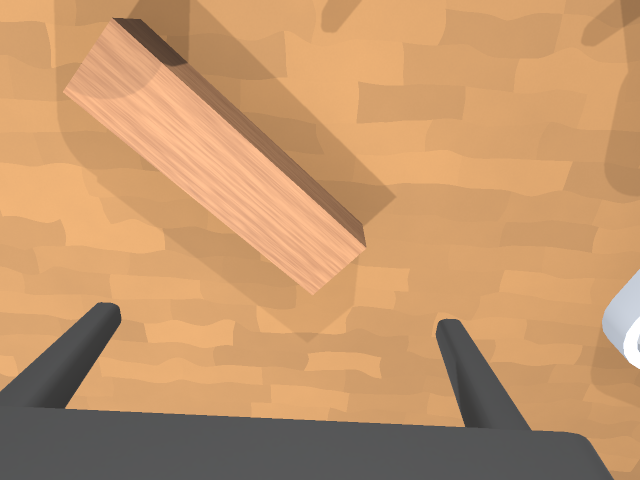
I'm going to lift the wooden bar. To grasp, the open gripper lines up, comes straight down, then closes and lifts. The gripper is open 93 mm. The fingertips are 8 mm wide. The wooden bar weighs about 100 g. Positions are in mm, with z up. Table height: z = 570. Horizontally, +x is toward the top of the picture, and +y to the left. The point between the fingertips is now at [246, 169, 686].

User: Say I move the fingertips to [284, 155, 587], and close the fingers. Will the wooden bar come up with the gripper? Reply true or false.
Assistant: false
